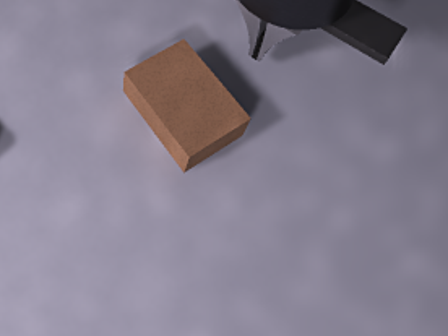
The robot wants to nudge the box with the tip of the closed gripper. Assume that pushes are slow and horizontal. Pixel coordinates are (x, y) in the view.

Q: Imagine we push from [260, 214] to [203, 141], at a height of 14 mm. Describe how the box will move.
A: It slides along with almost no turn.
